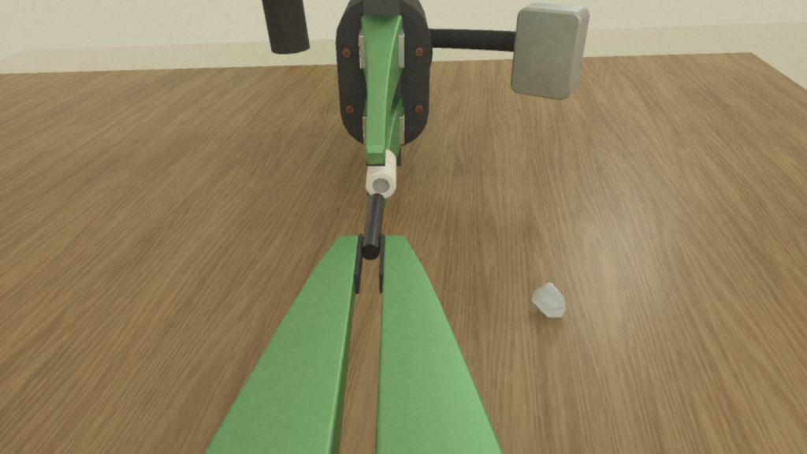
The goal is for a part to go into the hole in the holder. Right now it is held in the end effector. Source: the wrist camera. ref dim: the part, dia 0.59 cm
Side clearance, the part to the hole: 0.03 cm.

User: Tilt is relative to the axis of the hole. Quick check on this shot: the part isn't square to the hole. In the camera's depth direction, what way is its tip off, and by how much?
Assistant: Away from the camera, 1.9°
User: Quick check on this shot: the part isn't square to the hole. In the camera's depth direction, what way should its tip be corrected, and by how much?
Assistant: Toward the camera, 1.9°
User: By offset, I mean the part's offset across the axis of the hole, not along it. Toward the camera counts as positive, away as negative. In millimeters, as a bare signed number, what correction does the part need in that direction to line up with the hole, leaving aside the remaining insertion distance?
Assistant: 3.1
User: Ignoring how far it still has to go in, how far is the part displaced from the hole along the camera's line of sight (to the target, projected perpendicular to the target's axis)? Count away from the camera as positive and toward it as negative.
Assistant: +3.1 mm
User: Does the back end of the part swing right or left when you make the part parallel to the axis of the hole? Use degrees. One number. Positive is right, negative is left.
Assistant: +1.7
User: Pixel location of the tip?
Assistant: (377, 200)
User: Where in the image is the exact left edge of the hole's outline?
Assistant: (372, 185)
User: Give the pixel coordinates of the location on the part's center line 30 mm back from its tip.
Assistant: (371, 243)
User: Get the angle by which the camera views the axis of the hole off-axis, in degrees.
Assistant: 27.9°
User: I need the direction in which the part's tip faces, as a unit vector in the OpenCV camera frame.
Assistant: [0.02, -0.49, 0.87]
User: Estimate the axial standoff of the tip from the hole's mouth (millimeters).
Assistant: 5.4 mm
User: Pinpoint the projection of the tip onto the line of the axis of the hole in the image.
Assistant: (380, 193)
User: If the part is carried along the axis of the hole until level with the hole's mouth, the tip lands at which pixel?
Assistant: (377, 193)
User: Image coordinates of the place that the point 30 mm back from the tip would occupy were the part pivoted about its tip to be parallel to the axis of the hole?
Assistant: (373, 245)
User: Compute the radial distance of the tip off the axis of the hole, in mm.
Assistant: 3.3 mm
